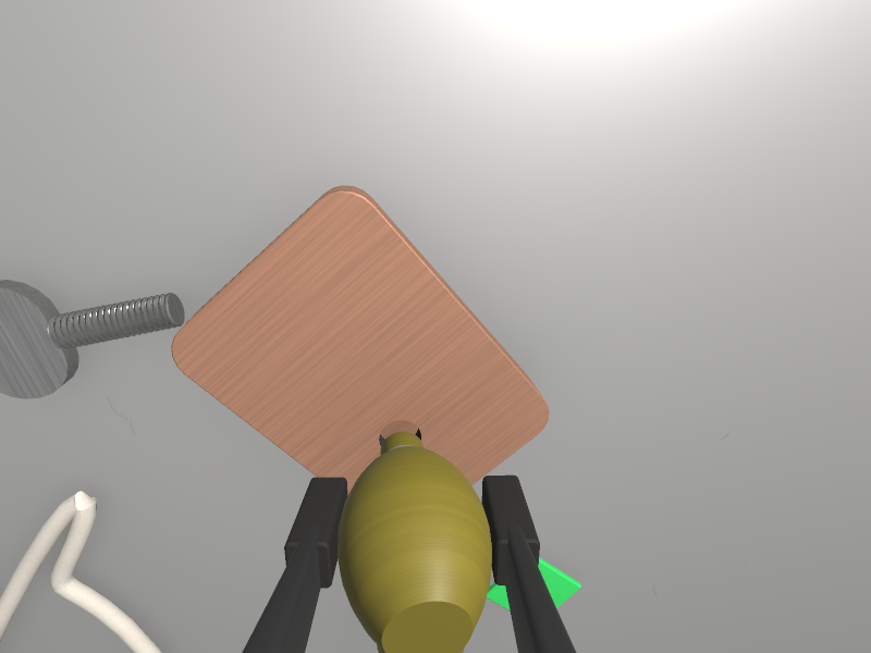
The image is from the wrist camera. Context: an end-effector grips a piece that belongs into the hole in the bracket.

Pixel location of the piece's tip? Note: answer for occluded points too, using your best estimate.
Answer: (401, 449)
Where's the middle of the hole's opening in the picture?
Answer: (400, 438)
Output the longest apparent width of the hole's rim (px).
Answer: 42 px
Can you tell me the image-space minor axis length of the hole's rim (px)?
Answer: 35 px
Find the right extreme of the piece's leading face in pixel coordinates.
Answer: (421, 445)
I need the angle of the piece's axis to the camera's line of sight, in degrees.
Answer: 36°
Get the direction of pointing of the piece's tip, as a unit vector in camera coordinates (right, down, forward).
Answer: [-0.15, -0.36, 0.92]
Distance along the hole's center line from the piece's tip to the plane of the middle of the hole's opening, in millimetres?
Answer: 5.4 mm
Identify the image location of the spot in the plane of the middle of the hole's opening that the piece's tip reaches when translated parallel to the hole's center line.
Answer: (400, 438)
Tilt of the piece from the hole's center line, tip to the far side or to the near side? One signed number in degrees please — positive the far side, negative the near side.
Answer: 0
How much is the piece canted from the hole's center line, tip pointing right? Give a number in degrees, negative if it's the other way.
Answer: 0
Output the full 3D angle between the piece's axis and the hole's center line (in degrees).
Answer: 0°
